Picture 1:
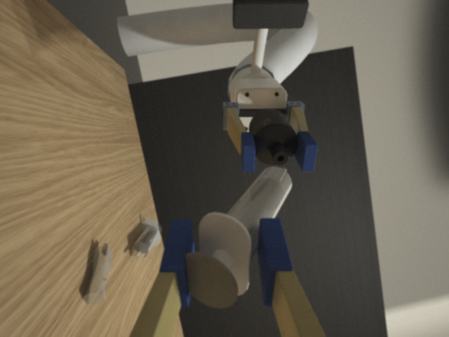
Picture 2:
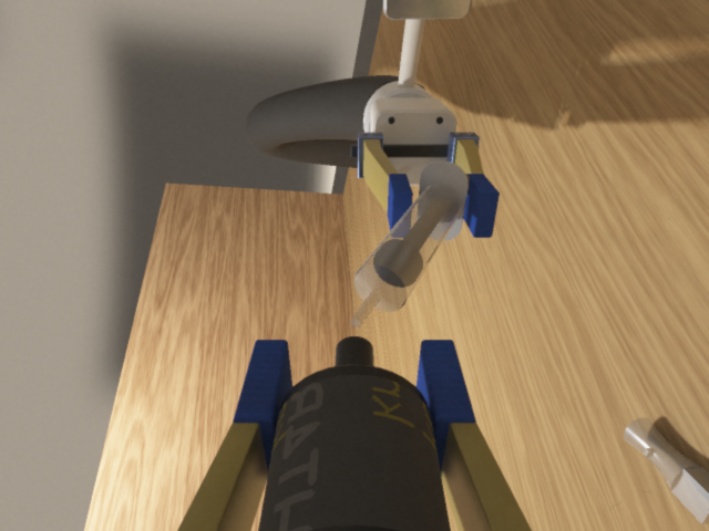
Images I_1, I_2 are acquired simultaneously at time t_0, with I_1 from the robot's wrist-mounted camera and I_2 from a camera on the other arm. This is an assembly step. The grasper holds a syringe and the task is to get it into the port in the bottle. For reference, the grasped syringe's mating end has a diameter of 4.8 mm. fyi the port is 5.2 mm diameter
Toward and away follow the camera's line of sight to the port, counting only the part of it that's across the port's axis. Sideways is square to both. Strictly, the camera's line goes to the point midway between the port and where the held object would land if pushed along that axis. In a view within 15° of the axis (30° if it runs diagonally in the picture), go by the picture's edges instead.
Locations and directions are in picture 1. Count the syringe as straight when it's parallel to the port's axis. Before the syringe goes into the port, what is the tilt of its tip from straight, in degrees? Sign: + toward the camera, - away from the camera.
-15°
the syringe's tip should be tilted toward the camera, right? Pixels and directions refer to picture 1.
yes
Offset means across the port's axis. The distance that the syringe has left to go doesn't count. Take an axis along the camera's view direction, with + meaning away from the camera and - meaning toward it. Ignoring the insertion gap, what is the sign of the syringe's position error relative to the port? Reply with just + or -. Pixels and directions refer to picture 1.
+
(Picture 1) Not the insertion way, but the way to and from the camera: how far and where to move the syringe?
1.2 mm closer to the camera
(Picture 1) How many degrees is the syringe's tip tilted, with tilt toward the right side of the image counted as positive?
23°
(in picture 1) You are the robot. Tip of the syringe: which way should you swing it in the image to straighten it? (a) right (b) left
b
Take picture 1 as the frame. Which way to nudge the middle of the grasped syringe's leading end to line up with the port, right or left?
right
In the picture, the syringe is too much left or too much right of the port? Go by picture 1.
Too much left
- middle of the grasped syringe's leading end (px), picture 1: [283, 169]
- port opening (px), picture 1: [280, 158]
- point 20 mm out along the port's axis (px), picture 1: [285, 171]
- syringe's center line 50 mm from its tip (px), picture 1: [260, 203]
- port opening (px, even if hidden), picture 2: [354, 350]
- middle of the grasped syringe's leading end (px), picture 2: [355, 323]
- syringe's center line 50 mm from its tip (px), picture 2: [407, 250]
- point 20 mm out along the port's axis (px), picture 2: [354, 310]
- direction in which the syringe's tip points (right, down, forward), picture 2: [-0.44, 0.53, -0.72]
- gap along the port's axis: 15.0 mm
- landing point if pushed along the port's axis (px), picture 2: [355, 353]
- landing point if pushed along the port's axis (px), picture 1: [280, 160]
